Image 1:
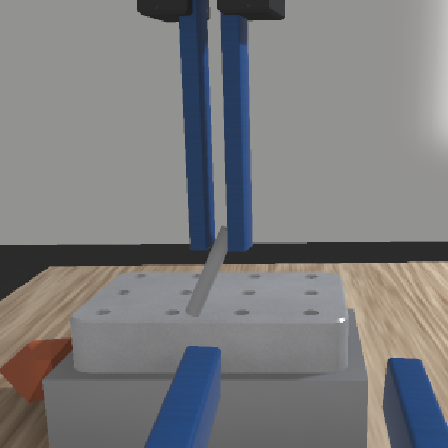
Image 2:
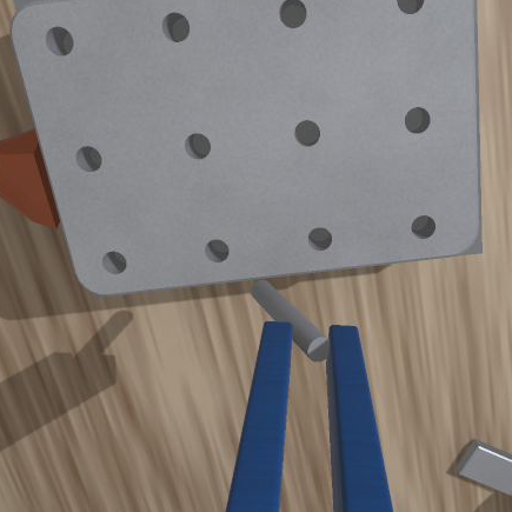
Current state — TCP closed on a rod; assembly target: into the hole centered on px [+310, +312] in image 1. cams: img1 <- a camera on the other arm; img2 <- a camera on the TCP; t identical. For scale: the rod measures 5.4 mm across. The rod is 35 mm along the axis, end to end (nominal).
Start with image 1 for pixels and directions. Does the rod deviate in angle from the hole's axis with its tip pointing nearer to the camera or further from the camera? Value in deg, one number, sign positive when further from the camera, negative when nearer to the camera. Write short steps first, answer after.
If it were straight, the rod would be seen about 72° from end-on
It's seen about 66° from end-on
Its back end leans 72 - 66 = 6° nearer to the camera, so its tip points further from the camera
Final answer: 6

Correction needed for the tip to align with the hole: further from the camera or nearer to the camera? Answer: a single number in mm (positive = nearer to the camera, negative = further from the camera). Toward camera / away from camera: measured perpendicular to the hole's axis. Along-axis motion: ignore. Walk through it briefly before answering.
Image 1: tip at (192, 312), hole at (310, 312)
Image 2: tip at (261, 290), hole at (423, 227)
Let g be the gap along the axis, d the offset away from image 1's camera, and s the offset to the right in image 1
s ≈ -43.5 mm
In image 1 it looks -0.1 mm out along the axis: 0.95 g + 0.31 d + 0.03 s = -0.1
In image 2 it looks -13.3 mm out along the axis: 0.32 g - 0.83 d + 0.45 s = -13.3
Solving: g = 3.3 mm, d = -6.3 mm
Final answer: -6.3
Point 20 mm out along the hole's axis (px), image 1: (310, 261)
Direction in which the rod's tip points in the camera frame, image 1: [-0.42, 0.86, 0.27]
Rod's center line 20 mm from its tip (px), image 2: (291, 320)
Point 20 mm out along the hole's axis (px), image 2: (442, 250)
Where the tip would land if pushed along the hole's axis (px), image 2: (262, 285)
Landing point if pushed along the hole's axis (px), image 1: (192, 321)
